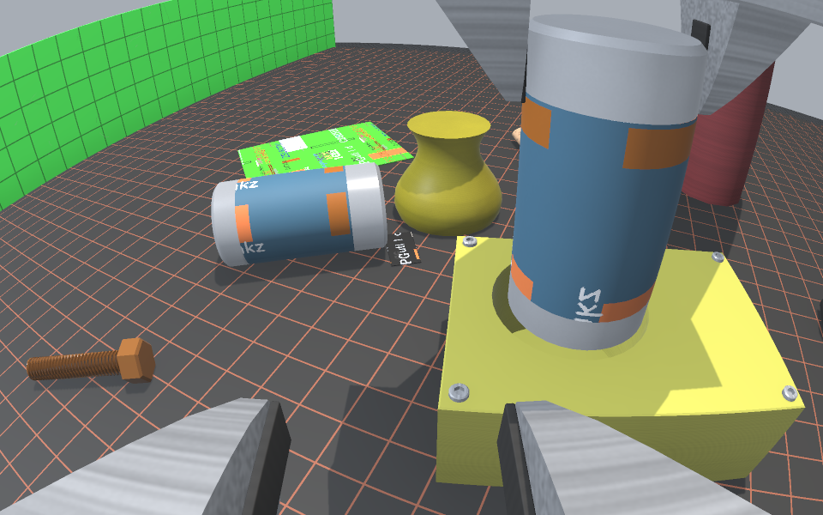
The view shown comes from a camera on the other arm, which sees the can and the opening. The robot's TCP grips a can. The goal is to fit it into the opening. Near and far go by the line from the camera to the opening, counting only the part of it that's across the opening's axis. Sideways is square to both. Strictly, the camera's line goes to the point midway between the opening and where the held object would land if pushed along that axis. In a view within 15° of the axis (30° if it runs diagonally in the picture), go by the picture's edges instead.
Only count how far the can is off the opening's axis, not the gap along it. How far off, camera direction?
4.7 mm too close to the camera.

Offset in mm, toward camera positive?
4.7 mm

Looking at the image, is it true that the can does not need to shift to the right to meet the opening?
Yes
